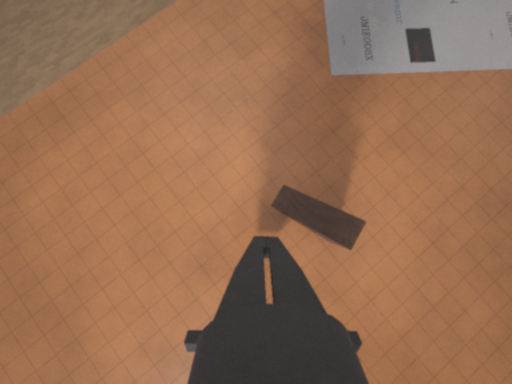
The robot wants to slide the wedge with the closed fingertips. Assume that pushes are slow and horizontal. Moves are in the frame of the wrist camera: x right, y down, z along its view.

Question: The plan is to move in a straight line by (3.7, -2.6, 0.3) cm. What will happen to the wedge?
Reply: It slides, and turns clockwise by about 25° (seen from above).

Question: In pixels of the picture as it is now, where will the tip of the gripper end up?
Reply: (305, 211)

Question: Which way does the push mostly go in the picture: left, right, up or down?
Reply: right
